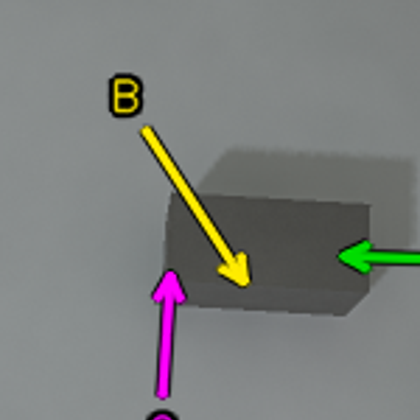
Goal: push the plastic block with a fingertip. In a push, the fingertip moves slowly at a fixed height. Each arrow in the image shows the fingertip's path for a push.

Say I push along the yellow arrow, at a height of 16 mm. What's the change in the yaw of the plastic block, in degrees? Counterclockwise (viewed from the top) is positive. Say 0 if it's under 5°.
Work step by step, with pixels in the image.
The push goes from (146, 130) to (244, 281).
In the image, it goes mostly down.
The center of mass is at (261, 256).
The push's line passes left of the center of mass.
Pushing down, left of the center of mass, turns it counterclockwise.
Answer: 60
